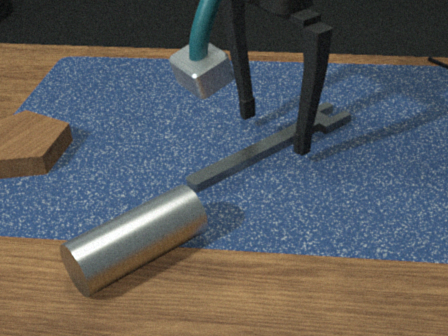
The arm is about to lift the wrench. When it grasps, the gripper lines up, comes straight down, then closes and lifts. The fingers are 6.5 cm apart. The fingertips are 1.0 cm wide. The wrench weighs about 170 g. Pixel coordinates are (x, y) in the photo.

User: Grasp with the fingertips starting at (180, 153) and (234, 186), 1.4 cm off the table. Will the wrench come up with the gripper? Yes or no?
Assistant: No
